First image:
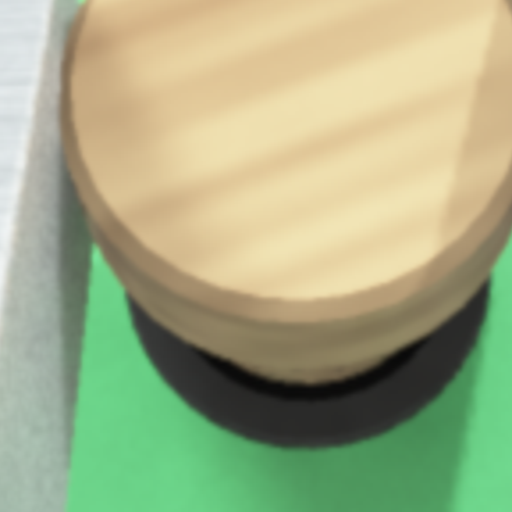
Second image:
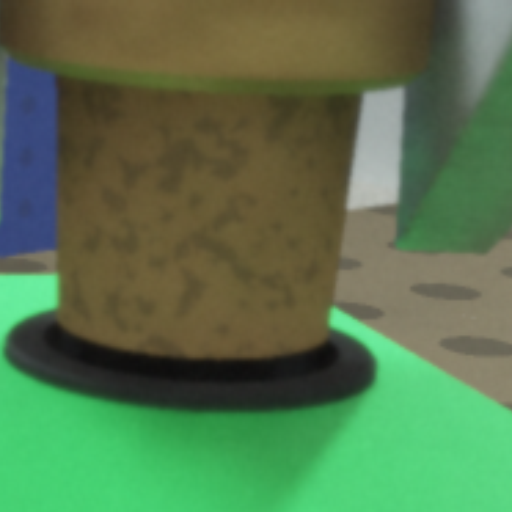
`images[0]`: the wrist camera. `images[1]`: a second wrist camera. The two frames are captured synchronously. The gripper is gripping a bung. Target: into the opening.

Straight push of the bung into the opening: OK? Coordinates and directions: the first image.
Yes. It's lined up and straight, so slide it straight in.
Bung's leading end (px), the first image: (306, 243)
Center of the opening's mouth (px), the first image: (306, 249)
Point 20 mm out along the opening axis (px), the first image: (301, 139)
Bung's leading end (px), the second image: (192, 322)
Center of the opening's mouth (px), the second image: (191, 342)
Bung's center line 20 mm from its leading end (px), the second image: (213, 34)
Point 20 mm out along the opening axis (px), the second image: (212, 57)
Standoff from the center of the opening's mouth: 1.5 mm
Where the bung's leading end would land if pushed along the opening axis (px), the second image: (191, 342)
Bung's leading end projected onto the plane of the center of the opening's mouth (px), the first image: (306, 250)
